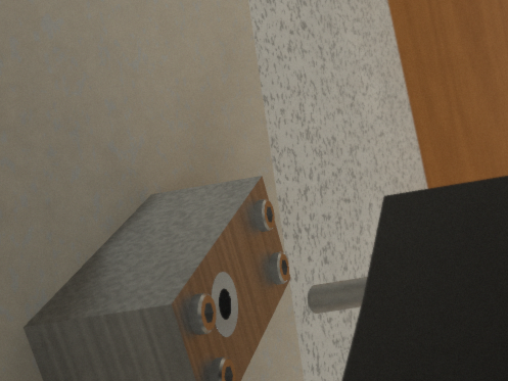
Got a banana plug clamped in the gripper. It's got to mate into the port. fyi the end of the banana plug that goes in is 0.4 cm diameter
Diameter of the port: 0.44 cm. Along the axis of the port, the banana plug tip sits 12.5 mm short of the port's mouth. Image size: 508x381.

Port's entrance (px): [224, 304]
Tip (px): [310, 300]
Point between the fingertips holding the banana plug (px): [473, 262]
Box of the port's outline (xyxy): [218, 288, 231, 319]
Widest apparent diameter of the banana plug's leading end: 20 px
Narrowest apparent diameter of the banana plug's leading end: 6 px
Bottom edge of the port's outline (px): [226, 319]
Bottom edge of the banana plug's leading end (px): [311, 310]
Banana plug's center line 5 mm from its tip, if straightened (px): [344, 294]
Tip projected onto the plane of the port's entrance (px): [227, 312]
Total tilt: 0.0°
